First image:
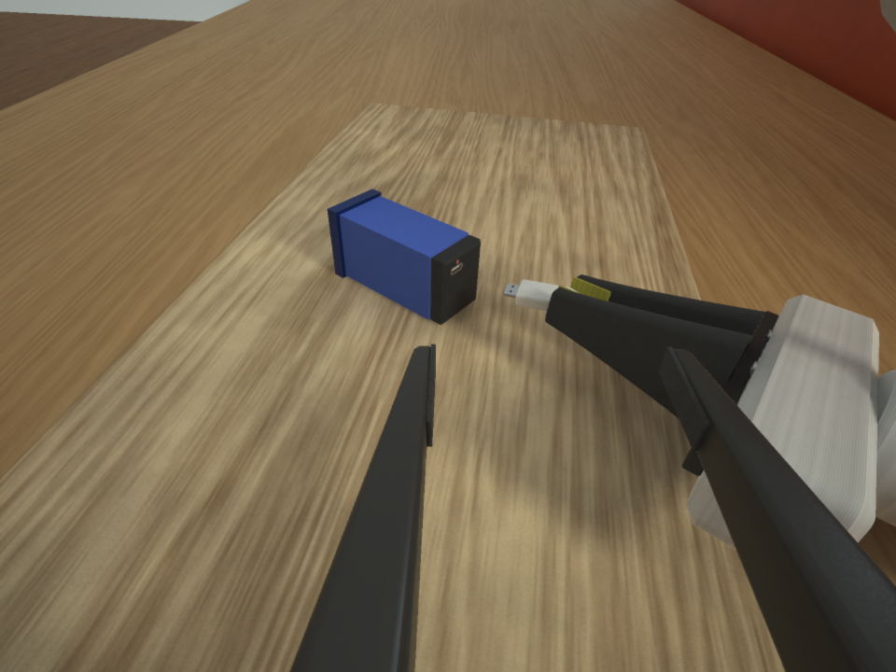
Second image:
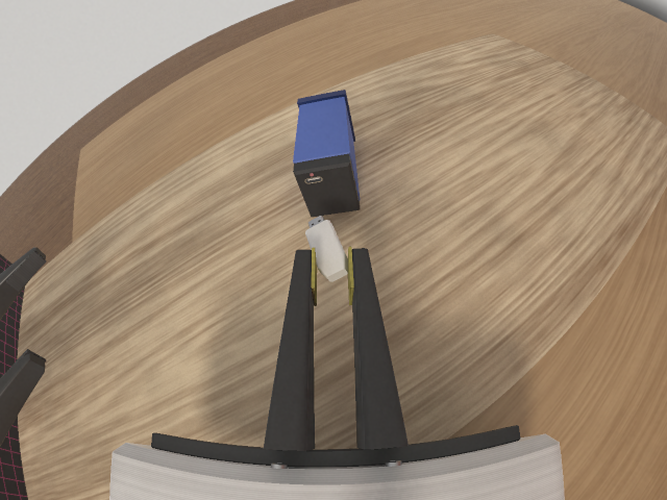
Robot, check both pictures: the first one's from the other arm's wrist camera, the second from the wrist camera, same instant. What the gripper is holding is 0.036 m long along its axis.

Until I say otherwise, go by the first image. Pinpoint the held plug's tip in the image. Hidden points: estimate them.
(505, 289)

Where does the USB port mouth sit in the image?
(456, 268)

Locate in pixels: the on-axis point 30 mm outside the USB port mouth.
(505, 291)

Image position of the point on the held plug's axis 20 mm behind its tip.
(545, 297)

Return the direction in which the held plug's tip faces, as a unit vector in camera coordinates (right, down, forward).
[-0.93, -0.20, 0.31]

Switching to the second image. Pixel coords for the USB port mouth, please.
(313, 180)

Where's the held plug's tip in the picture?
(315, 219)

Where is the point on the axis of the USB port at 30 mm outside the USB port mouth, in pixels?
(312, 221)

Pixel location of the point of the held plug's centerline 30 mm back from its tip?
(333, 264)

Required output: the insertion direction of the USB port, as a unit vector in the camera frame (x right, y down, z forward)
[-0.02, -0.81, 0.58]

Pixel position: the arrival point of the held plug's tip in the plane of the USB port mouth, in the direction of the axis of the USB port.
(316, 179)

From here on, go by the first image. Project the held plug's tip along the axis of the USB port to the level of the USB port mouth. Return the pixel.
(458, 267)

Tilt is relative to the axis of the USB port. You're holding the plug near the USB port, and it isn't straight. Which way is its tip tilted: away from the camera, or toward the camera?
toward

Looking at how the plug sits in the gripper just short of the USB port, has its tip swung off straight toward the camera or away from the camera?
Its tip has swung 11° toward the camera.

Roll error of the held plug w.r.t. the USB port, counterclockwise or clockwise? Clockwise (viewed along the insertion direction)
Counterclockwise

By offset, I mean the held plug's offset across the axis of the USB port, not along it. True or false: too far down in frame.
False

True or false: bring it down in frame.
True

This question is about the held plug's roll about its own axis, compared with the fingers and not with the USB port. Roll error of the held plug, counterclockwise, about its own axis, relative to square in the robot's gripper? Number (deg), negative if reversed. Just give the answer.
+22
